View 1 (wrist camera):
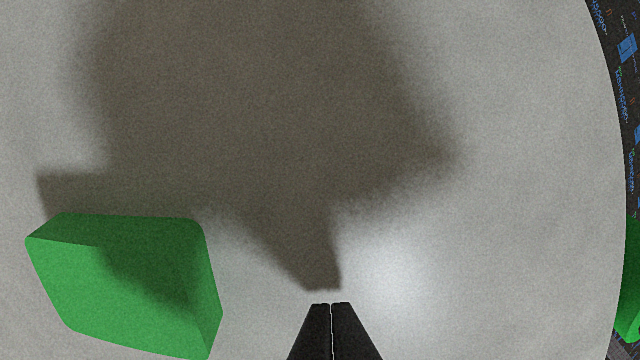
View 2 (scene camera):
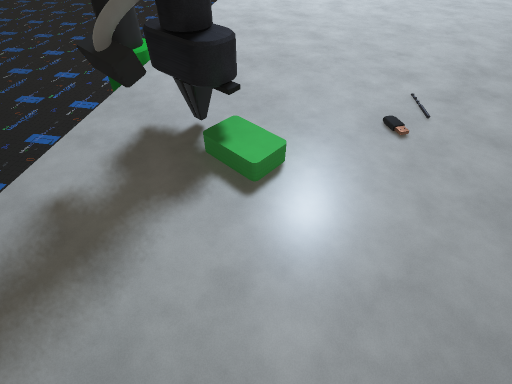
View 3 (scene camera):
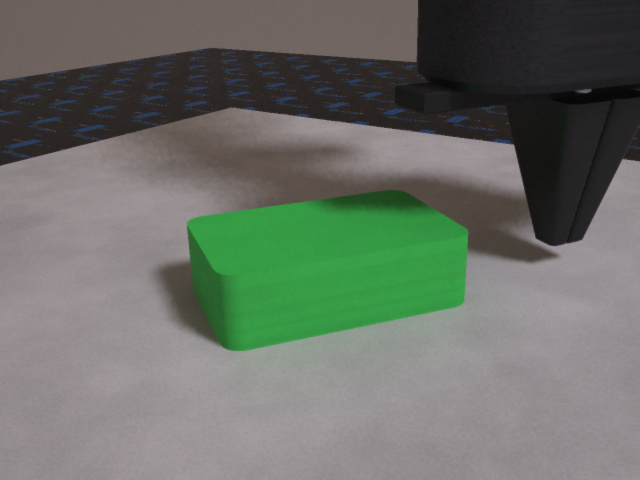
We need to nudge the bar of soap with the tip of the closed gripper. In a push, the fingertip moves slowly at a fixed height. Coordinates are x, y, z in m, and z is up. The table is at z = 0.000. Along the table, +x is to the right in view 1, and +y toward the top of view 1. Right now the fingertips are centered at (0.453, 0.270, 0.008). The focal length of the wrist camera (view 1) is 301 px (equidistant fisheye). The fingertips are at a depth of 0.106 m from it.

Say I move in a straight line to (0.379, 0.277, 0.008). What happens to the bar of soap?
It slides along with almost no turn.
